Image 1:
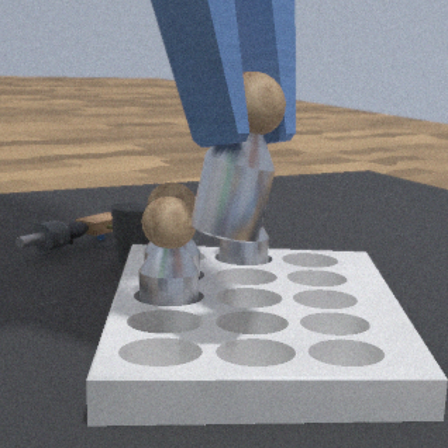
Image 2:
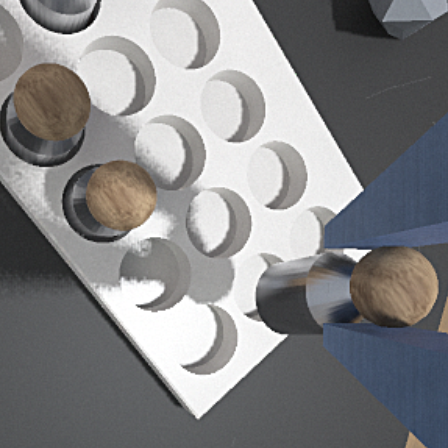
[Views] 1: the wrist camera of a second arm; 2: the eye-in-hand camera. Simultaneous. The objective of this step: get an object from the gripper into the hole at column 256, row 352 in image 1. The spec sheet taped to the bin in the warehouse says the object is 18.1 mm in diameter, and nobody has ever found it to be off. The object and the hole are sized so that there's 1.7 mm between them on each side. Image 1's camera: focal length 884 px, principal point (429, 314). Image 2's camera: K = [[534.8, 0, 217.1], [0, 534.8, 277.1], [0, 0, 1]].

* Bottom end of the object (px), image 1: (224, 233)
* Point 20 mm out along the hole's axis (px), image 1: (258, 281)
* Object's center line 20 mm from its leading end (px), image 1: (241, 159)
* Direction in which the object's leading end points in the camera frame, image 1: [-0.27, 0.94, 0.22]
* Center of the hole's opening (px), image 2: (264, 287)
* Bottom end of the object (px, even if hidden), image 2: (284, 298)
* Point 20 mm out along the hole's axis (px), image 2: (297, 292)
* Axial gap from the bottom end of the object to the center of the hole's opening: 31.4 mm
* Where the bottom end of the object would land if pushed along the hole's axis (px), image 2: (232, 289)
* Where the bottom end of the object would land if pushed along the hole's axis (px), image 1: (222, 343)
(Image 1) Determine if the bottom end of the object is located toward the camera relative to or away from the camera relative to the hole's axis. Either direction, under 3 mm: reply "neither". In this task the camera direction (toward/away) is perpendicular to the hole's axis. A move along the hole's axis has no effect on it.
Away
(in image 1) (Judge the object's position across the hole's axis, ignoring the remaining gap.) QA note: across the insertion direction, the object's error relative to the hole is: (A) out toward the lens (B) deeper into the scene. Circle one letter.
B
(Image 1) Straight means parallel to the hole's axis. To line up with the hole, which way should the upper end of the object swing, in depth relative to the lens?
Toward the lens
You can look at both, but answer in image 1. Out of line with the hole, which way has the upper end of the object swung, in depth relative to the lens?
Away from the lens
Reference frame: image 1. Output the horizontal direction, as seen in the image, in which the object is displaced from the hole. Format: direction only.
left
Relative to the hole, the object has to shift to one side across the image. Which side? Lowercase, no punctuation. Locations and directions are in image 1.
right
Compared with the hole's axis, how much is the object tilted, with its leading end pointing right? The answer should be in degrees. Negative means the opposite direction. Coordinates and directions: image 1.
-11
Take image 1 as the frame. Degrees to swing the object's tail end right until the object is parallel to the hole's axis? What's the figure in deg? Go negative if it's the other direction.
-11
